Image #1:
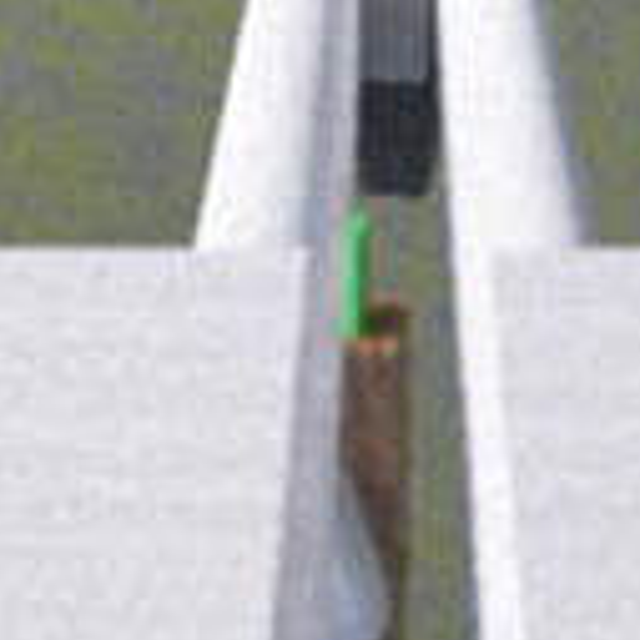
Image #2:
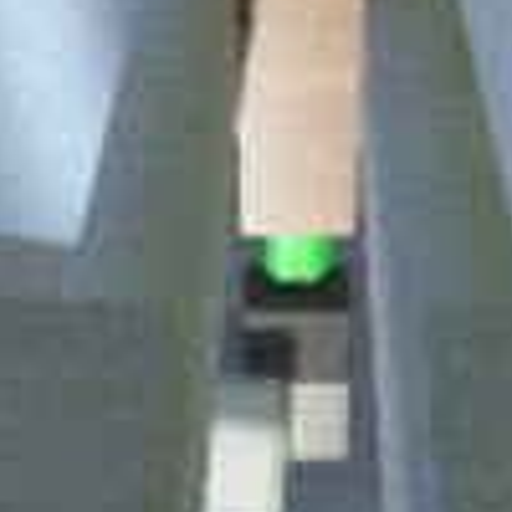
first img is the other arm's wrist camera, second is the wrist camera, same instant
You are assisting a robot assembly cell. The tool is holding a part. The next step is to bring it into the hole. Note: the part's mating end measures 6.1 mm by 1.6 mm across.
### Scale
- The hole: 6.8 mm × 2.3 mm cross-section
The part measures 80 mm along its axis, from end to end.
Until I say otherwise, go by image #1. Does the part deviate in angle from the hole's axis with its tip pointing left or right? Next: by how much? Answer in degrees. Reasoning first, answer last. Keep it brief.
Tip at [354, 228]
20 mm back along its center line: [355, 412]
If it were straight, that would be at [355, 412]
The difference has a component of 0.0 px right
At about 10.29 px/mm, that's 0.0 / 10.29 = 0.0 mm
Its back end leans asin(0.0 / 20) = 0° that way
=> 0 deg
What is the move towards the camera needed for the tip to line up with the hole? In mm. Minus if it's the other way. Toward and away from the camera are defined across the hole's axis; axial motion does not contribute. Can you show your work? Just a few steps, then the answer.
Image #1: tip at [354, 228], hole at [400, 172]
Image #2: tip at [297, 272], hole at [297, 284]
Let g be the gap along the axis, d the offset away from image #1's camera, and s the offset to the right in image #1
s ≈ -4.2 mm
In image #1 it looks 5.3 mm out along the axis: 0.9 g - 0.44 d - 0.01 s = 5.3
In image #2 it looks 0.0 mm across the axis (right is positive): 0.99 d + 0.16 s = 0.0
Solving: g = 6.2 mm, d = 0.7 mm
=> 0.7
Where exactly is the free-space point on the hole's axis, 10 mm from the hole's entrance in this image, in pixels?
[399, 268]
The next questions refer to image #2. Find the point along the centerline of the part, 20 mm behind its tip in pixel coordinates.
[298, 115]
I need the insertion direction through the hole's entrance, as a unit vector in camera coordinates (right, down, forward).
[-0.01, 0.78, 0.63]
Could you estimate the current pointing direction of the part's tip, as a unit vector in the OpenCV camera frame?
[-0.01, 0.78, 0.63]
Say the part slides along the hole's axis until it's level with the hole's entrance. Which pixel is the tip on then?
[297, 316]
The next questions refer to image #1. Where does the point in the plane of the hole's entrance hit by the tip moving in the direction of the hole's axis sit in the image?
[354, 168]
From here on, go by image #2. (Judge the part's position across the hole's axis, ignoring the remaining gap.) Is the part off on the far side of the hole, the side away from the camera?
No
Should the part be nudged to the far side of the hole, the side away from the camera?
Yes
